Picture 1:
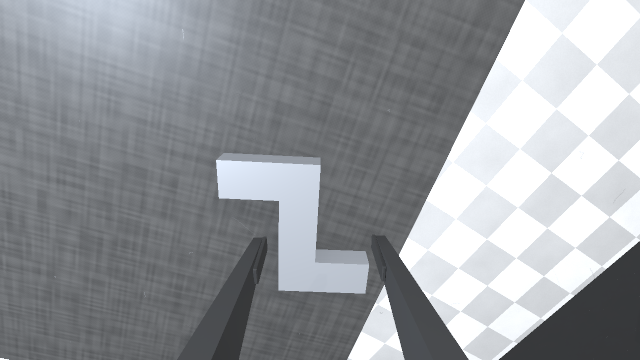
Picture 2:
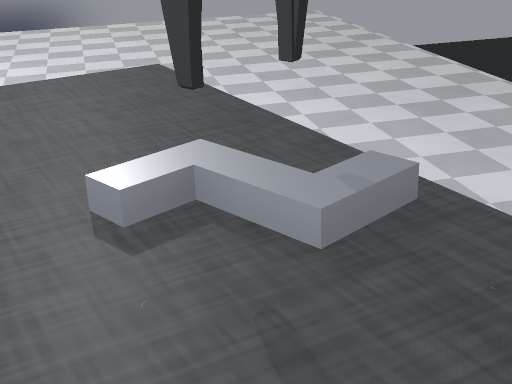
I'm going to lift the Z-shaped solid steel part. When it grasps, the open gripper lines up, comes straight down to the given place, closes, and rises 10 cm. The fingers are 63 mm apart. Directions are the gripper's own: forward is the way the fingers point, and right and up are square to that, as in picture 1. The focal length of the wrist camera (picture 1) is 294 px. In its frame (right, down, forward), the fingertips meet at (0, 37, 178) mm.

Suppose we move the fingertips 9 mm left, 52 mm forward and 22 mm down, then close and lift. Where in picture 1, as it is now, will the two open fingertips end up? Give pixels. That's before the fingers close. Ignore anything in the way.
(268, 230) and (347, 229)

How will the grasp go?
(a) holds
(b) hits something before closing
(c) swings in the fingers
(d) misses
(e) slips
a
